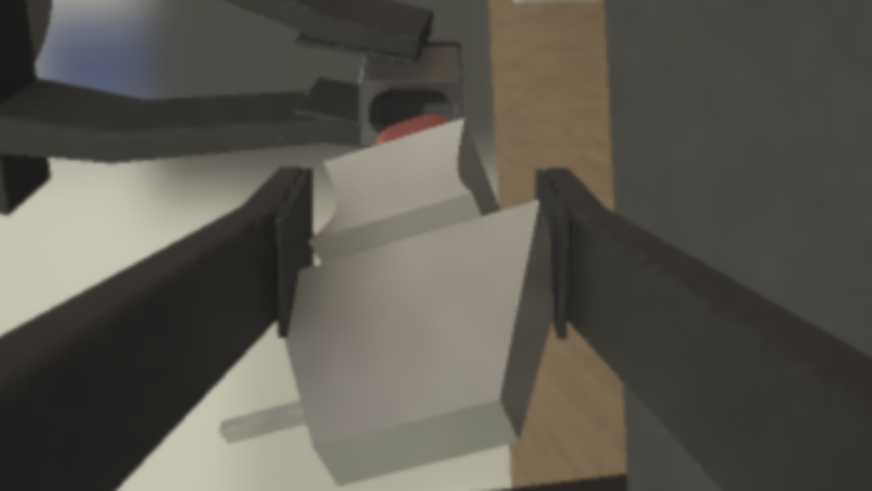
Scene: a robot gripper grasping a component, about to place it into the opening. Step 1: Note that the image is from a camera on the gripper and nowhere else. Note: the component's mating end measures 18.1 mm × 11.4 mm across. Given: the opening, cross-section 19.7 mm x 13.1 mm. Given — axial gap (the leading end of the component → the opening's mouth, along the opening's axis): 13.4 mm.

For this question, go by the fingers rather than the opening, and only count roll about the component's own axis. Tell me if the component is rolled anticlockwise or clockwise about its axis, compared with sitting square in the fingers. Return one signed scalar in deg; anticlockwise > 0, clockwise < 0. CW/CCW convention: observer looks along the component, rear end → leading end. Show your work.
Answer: Across its leading end, its midline runs from (379, 153) to (455, 129)
Square in the fingers, that would run from (376, 141) to (457, 141)
So it's rolled about 20° anticlockwise
Answer: 20

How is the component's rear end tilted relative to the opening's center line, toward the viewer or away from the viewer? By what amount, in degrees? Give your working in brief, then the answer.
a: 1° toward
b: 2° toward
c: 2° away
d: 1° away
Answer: Leading end at (417, 141)
50 mm back along its center line: (416, 316)
If it were straight, that would be at (412, 307)
The difference has a component of 9.8 px away from the viewer
At about 5.04 px/mm, that's 9.8 / 5.04 = 1.9 mm
Its rear end leans asin(1.9 / 50) = 2° that way, so its leading end points toward the viewer
Answer: c

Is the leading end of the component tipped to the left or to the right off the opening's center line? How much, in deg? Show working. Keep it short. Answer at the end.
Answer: Leading end at (417, 141)
50 mm back along its center line: (416, 316)
If it were straight, that would be at (412, 307)
The difference has a component of 4.2 px to the right
At about 6.5 px/mm, that's 4.2 / 6.5 = 0.6 mm
Its rear end leans asin(0.6 / 50) = 1° that way, so its leading end points to the left
Answer: Left, 1°

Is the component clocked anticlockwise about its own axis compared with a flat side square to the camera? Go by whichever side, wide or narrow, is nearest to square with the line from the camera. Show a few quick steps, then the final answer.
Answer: Across its leading end, its midline runs from (379, 153) to (455, 129)
Square to the camera, that would run from (376, 141) to (457, 141)
So it's rolled about 20° anticlockwise
Answer: Yes

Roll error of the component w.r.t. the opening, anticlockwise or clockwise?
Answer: Anticlockwise

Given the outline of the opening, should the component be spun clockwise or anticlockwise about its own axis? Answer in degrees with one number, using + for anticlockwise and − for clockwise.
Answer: -20

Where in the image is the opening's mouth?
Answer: (411, 114)

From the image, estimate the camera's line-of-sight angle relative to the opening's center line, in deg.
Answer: 29°

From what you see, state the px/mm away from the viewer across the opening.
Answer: 3.9

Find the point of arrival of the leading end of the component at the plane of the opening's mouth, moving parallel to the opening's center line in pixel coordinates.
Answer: (418, 110)
